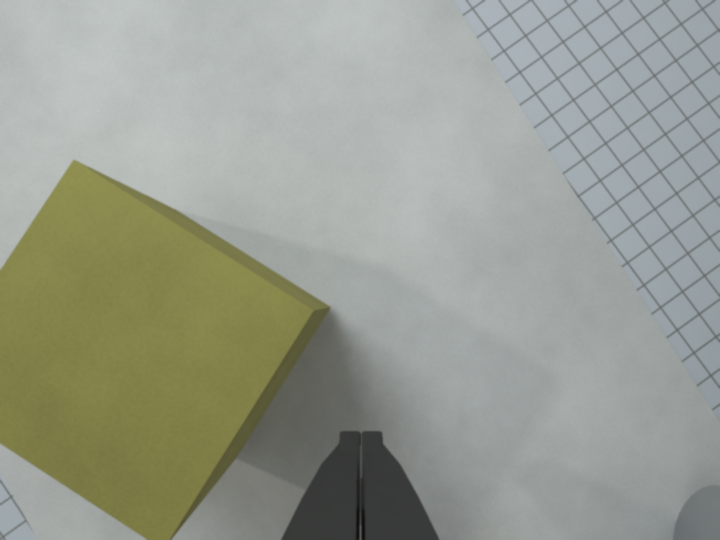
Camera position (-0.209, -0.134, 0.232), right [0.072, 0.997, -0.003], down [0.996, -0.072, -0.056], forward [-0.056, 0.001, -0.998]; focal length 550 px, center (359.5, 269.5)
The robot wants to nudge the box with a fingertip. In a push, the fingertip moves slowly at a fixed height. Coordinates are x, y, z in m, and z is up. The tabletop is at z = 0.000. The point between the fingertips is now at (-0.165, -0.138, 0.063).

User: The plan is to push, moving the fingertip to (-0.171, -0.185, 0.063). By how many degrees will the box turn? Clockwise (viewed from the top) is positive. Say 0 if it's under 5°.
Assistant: 16

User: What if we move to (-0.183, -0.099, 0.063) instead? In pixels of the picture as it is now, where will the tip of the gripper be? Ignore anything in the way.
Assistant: (484, 376)

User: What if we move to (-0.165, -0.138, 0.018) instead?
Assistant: (361, 414)

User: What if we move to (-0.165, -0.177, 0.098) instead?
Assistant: (198, 495)

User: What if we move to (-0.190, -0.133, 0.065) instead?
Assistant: (369, 360)

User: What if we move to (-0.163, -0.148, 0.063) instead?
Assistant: (327, 454)
